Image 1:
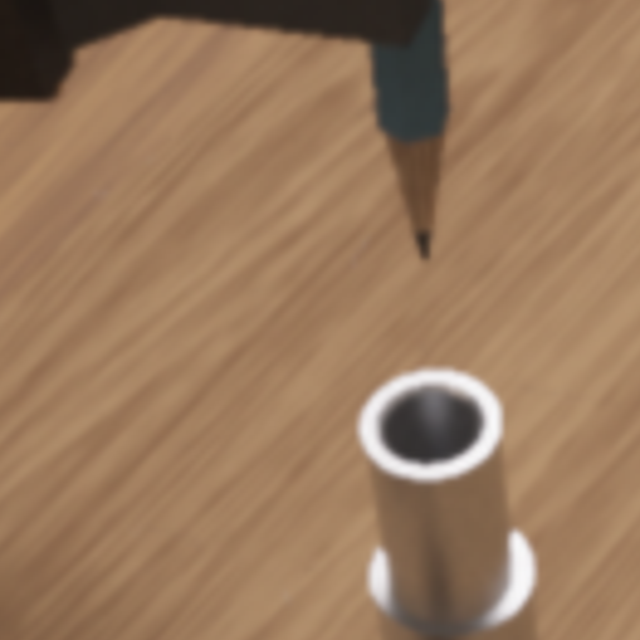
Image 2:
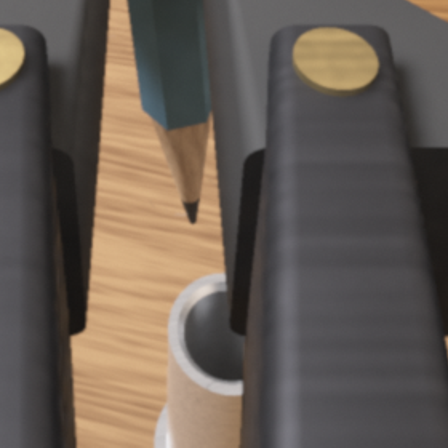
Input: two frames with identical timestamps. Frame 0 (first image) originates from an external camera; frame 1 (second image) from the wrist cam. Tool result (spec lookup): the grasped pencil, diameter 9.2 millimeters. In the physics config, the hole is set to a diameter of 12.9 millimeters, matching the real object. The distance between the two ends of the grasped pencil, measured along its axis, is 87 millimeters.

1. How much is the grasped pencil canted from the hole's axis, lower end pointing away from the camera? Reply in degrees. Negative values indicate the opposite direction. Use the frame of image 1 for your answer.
-4.9
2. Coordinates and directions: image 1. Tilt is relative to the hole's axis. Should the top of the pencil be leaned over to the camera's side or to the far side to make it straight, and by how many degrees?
To the camera's side, 4.9 degrees.
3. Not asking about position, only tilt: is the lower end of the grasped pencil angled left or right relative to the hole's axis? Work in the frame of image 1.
Left
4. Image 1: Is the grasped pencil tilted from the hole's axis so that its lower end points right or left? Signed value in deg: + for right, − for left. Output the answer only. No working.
-2.3
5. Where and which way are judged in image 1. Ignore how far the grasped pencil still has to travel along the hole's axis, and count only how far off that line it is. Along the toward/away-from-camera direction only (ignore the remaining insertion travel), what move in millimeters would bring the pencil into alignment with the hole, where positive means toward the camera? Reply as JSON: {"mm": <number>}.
{"mm": 5.3}
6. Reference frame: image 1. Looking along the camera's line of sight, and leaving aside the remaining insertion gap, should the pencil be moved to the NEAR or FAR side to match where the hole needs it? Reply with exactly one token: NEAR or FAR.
NEAR
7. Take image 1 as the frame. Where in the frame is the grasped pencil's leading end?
(424, 258)
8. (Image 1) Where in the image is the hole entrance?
(430, 424)
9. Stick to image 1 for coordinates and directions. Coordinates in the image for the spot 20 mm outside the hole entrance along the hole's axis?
(415, 313)
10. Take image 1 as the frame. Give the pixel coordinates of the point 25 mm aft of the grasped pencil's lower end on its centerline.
(411, 90)
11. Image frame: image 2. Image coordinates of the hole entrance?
(228, 330)
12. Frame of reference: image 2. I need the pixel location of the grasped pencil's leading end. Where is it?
(192, 221)
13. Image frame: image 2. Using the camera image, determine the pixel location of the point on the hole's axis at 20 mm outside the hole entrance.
(234, 235)
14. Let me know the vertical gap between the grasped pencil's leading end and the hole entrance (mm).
23.7 mm
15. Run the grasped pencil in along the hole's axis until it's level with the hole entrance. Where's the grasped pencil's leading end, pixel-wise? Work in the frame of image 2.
(189, 335)
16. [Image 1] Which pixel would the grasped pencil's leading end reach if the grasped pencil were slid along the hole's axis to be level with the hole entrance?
(442, 390)
